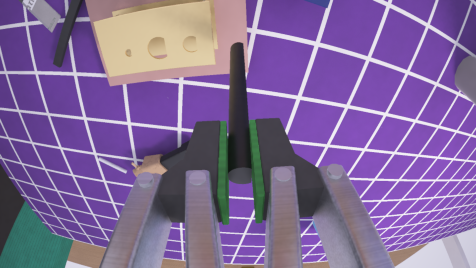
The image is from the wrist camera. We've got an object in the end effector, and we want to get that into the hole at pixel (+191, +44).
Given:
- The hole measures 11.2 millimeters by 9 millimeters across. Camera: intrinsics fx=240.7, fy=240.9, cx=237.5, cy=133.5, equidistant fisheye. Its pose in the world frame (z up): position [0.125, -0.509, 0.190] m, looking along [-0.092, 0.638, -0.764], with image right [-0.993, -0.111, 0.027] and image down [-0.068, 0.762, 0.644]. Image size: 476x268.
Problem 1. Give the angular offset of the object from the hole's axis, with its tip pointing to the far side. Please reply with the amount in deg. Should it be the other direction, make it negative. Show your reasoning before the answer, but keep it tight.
Tip at (238, 49)
50 mm back along its center line: (240, 101)
If it were straight, that would be at (242, 89)
The difference has a component of 12.1 px to the far side
At about 1.99 px/mm, that's 12.1 / 1.99 = 6.1 mm
Its back end leans asin(6.1 / 50) = 7° that way, so its tip points to the near side
Answer: -7
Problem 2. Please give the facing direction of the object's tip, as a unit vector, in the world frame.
[0.00, -0.12, -0.99]
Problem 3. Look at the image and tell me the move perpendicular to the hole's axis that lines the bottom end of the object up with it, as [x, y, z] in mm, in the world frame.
[29.8, 1.1, 0.0]
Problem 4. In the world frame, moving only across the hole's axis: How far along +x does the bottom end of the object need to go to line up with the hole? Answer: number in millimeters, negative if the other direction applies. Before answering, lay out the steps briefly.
Move right ≈ -29.5 mm, along [-1.00, 0.10, 0.00]
Move to the far side ≈ 4.0 mm, along [0.10, 1.00, 0.00]
x: -29.5 × -1.0 + 4.0 × 0.1 = 29.9 mm
Answer: 29.9
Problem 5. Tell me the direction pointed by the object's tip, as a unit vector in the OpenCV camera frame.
[-0.01, -0.73, 0.68]
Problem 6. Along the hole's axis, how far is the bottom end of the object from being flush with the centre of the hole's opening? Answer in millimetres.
6.9 mm
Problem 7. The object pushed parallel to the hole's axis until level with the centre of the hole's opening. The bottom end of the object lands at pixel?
(238, 45)
